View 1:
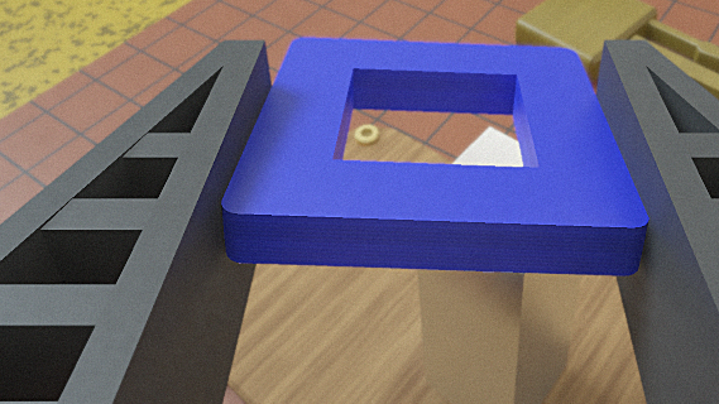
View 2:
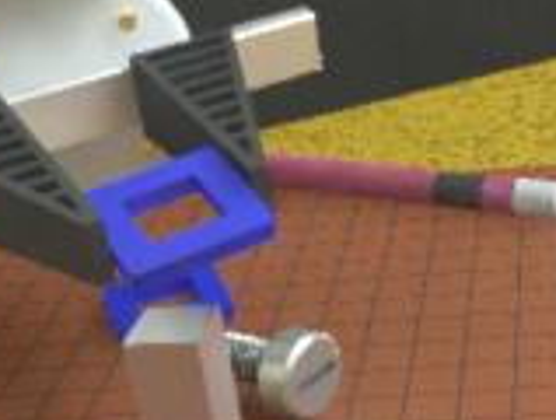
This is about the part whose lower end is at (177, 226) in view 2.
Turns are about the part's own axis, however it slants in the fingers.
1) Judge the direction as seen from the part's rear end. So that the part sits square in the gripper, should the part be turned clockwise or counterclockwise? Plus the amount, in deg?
0°
